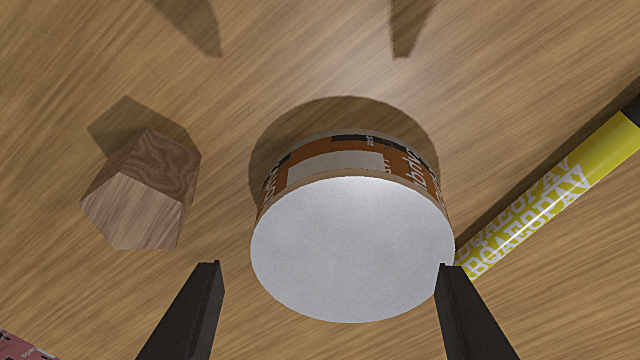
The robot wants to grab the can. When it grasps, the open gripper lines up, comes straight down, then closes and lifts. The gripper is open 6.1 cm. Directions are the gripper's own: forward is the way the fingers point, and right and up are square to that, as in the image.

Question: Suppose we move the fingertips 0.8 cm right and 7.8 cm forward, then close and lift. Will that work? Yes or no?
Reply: No

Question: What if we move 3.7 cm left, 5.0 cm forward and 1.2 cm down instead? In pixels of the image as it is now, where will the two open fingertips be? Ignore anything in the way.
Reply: (155, 200) and (313, 202)

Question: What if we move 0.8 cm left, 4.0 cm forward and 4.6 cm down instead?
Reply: (234, 279) and (383, 281)
